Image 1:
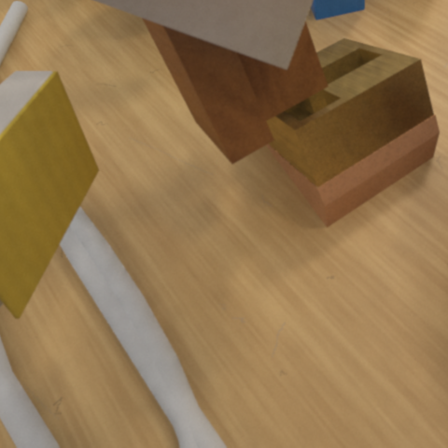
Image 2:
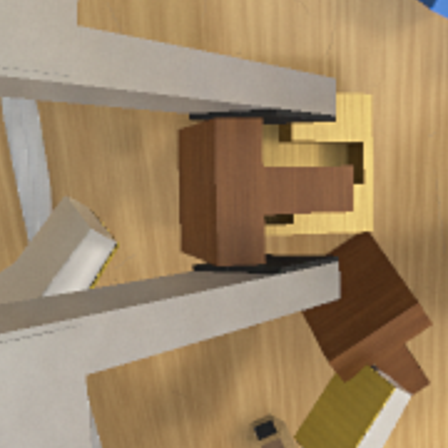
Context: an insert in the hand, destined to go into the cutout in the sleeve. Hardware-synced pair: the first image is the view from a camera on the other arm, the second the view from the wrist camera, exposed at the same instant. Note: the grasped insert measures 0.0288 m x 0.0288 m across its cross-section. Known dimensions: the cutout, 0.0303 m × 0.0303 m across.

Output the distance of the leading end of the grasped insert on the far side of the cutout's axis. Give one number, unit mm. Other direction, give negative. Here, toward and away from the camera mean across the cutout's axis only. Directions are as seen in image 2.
-19

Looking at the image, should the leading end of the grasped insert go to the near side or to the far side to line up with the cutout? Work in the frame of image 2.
Far side

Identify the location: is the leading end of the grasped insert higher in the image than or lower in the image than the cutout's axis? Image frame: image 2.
Lower

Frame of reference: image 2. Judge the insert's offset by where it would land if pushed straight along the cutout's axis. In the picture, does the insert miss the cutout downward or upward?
It misses downward in the picture.

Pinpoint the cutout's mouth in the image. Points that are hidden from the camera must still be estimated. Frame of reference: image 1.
(323,76)

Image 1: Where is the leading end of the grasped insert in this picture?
(267,110)

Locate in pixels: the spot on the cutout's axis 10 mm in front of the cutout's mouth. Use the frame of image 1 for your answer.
(311,41)

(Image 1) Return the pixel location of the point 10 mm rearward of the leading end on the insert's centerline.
(251,72)

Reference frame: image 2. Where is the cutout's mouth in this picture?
(307,163)

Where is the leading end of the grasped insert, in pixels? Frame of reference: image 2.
(237,189)

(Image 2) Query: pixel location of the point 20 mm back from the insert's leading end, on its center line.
(259,190)

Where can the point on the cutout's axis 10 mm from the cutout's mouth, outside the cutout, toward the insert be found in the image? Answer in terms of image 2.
(321,162)

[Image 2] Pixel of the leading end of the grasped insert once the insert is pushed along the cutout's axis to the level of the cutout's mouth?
(235,189)

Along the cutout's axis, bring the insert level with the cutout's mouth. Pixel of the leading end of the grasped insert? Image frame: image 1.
(270,117)
